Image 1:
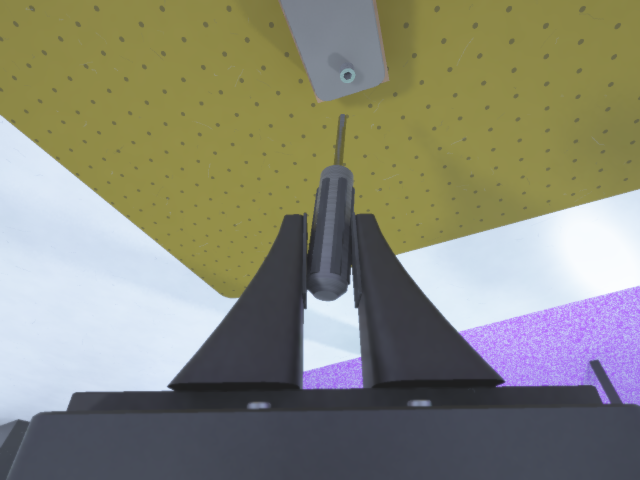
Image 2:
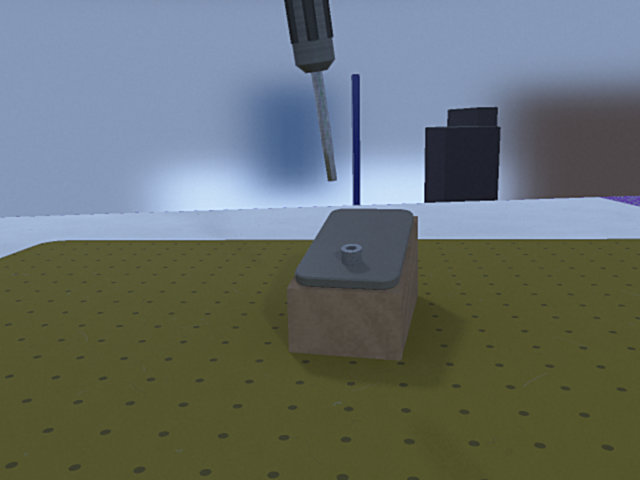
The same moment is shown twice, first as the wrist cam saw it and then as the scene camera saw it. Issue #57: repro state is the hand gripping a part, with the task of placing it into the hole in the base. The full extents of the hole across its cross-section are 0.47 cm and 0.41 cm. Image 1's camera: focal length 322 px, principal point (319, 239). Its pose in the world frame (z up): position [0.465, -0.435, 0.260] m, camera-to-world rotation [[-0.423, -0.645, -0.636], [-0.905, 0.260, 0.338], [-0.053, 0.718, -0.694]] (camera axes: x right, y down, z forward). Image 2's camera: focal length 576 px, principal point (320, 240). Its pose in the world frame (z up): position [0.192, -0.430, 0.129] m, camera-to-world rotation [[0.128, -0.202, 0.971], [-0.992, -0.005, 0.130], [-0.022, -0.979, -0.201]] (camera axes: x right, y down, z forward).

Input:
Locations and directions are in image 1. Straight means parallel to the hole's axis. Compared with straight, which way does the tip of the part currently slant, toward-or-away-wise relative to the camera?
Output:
Away from the camera
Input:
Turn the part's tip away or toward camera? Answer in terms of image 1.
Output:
toward
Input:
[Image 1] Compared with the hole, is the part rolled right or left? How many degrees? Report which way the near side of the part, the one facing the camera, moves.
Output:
Can't tell exactly from this view: somewhere between 4 degrees left and 28 degrees right. I'd look again from closer, or from another side.
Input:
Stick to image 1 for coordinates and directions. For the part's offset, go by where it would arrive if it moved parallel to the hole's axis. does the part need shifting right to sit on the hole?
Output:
yes
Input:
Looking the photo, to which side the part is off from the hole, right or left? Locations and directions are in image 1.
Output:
Left
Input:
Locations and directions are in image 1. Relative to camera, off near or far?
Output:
Far
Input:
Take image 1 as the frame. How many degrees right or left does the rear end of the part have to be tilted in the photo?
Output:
6° right.
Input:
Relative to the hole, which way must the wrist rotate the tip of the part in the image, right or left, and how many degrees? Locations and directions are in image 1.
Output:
Left, 6 degrees
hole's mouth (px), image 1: (347, 75)
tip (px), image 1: (342, 116)
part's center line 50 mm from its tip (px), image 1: (335, 193)
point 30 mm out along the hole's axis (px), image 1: (351, 111)
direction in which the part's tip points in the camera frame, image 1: [0.10, -0.82, 0.56]
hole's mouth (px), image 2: (351, 248)
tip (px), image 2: (332, 180)
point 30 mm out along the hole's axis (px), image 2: (347, 172)
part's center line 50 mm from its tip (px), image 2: (311, 35)
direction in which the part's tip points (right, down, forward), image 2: [0.15, 0.94, 0.31]
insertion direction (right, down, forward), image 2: [0.07, 0.92, 0.39]
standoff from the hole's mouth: 28 mm
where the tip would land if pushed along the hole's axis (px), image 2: (337, 250)
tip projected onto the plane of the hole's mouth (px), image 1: (340, 83)
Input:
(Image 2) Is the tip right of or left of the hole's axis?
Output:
left
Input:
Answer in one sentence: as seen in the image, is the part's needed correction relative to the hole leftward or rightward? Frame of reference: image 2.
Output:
Its needed correction is rightward.
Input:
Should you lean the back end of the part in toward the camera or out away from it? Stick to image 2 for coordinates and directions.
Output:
toward
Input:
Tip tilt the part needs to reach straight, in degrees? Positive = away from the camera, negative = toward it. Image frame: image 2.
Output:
+4°
